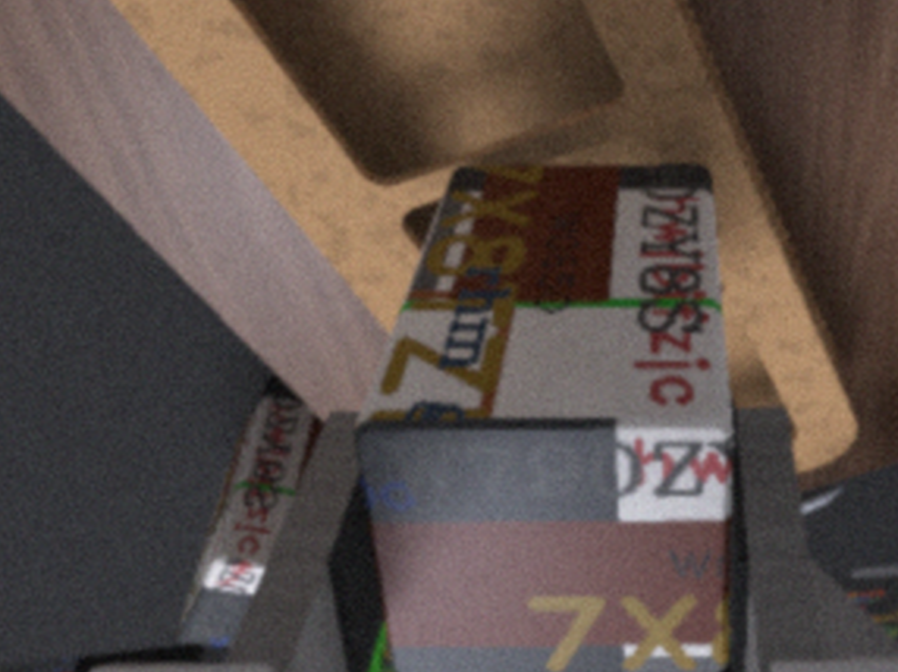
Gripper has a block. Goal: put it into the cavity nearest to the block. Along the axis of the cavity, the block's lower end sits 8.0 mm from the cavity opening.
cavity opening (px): [570, 258]
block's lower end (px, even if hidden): [586, 269]
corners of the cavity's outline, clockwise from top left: [391, 215], [645, 127], [730, 297], [507, 369]
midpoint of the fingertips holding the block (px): [563, 462]
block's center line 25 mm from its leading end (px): [572, 387]
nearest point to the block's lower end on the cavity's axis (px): [571, 296]
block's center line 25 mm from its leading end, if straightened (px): [591, 410]

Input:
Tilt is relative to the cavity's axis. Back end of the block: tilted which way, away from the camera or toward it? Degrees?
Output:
Toward the camera, 10.6°

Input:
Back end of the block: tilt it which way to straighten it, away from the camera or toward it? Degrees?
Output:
Away from the camera, 10.6°

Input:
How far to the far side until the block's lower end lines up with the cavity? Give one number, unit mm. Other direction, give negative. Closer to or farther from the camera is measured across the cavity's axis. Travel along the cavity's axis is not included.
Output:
6.2

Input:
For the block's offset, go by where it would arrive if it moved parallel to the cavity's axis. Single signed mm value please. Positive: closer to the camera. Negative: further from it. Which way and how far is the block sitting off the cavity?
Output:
6.2

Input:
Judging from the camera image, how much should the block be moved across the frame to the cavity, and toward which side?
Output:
2.5 mm toward the left

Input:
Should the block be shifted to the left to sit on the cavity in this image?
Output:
Yes

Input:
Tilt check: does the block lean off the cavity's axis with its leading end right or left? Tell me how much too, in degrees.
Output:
5.8° right

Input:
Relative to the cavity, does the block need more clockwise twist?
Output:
No.

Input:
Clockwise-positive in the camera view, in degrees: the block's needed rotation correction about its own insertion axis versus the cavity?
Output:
-20.0°
